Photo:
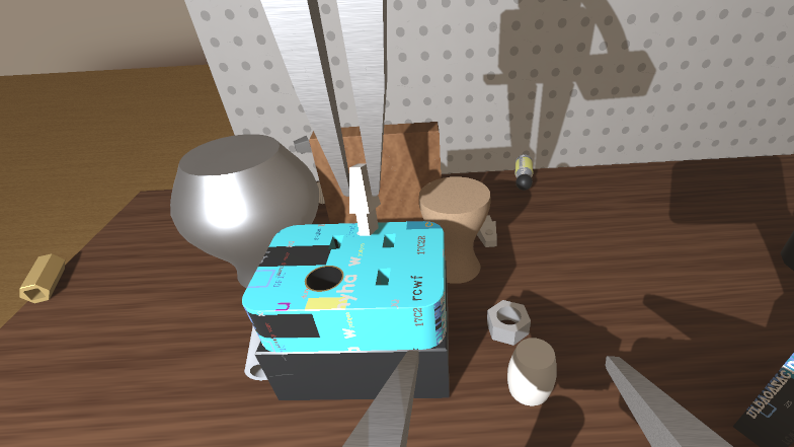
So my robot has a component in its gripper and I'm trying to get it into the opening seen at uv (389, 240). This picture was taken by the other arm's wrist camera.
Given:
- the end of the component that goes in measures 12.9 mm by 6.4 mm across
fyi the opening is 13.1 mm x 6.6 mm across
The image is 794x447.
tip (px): (369, 231)
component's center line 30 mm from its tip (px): (361, 181)
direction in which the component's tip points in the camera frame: [0.09, 0.91, 0.40]
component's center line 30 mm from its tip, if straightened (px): (361, 186)
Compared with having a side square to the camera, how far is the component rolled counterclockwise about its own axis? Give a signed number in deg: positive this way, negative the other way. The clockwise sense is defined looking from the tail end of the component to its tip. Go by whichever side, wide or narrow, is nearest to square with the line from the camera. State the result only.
-26
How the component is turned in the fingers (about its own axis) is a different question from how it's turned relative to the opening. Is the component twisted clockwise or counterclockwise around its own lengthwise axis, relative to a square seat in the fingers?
clockwise
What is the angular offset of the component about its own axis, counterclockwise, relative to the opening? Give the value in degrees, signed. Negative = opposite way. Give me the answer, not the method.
-13
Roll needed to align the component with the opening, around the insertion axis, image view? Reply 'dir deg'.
ccw 13
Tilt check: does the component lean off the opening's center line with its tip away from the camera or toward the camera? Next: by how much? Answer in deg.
toward, 16 degrees
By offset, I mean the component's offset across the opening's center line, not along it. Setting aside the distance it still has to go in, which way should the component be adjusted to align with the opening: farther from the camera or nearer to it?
Nearer
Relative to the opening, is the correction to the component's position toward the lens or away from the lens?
Toward the lens
